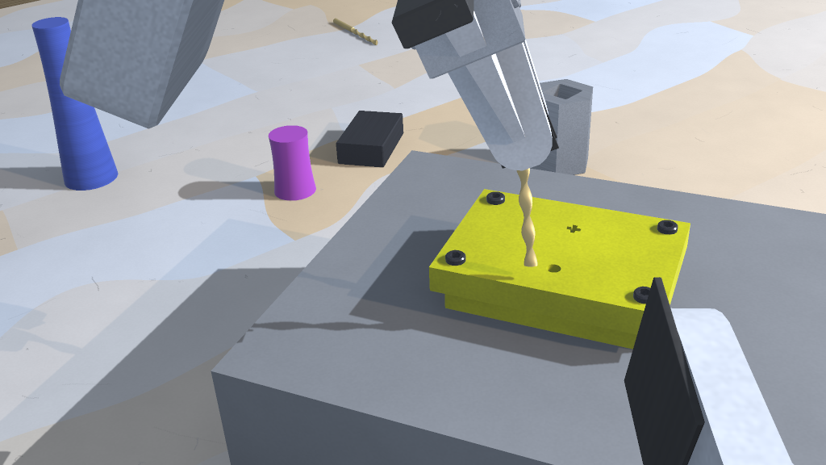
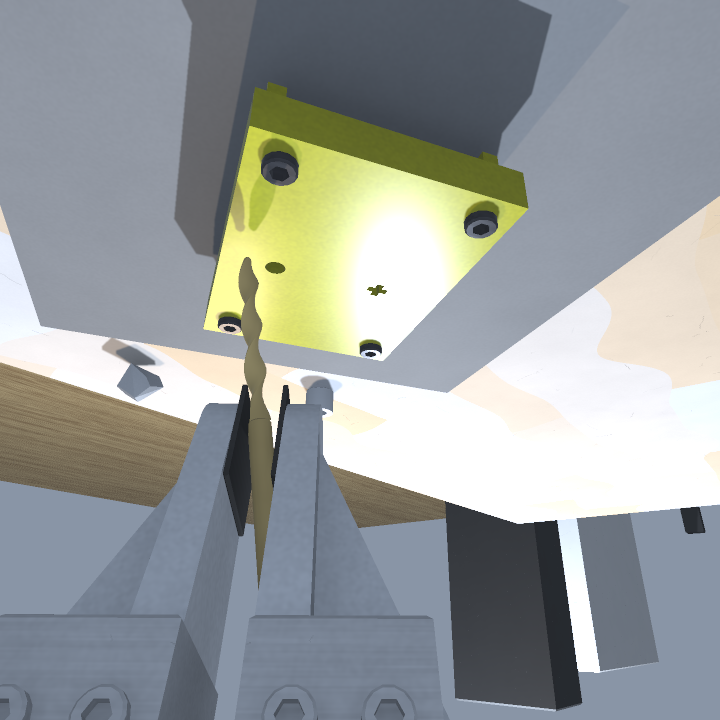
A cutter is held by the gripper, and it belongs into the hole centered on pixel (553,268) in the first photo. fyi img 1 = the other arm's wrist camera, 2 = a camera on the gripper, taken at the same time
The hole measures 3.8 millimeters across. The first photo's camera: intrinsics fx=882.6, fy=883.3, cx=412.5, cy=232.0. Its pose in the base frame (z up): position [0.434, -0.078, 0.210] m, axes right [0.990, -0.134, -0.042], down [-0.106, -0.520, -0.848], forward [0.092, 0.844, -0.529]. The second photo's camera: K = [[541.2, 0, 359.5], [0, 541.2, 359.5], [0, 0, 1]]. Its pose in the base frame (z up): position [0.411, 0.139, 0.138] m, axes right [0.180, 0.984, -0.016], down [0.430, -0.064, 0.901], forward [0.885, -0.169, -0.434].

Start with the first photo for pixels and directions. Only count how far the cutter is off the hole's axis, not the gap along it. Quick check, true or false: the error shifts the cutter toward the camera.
True

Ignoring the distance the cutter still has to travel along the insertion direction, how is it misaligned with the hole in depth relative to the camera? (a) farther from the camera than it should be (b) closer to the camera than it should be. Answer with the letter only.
b
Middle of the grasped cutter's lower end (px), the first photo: (530, 265)
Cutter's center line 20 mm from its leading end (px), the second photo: (254, 359)
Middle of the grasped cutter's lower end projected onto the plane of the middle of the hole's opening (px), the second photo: (249, 247)
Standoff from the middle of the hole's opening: 3.6 mm
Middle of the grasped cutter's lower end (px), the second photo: (247, 263)

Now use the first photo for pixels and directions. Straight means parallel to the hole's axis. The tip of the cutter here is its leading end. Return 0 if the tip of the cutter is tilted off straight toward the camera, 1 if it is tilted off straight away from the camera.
0

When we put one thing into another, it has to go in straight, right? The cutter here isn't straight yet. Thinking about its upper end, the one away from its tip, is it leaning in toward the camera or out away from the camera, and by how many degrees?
Out away from the camera, 10 degrees.
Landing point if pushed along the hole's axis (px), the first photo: (530, 276)
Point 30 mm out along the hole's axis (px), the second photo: (260, 417)
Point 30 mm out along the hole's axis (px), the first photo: (558, 166)
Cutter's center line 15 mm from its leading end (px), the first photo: (526, 210)
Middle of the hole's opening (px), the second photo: (275, 267)

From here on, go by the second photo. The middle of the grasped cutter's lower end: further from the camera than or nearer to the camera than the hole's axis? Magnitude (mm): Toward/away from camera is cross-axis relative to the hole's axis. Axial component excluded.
5.3 mm nearer

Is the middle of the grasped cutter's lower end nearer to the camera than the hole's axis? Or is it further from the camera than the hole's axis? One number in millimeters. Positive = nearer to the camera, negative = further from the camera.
5.3
